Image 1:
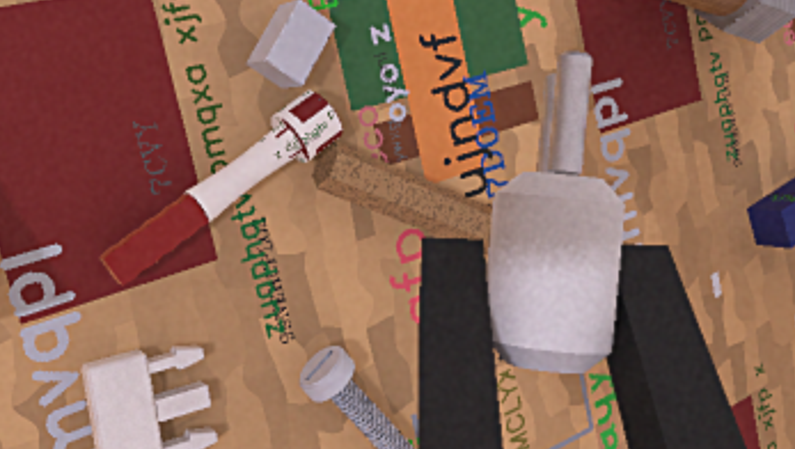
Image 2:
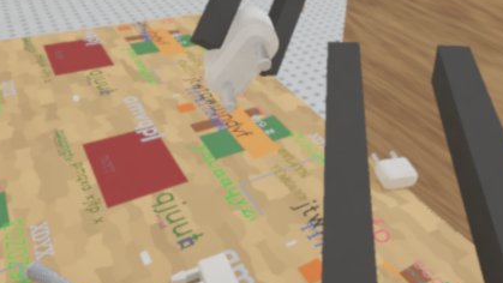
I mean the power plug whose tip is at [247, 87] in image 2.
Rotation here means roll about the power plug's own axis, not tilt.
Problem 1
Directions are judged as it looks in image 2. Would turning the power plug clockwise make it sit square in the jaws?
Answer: no
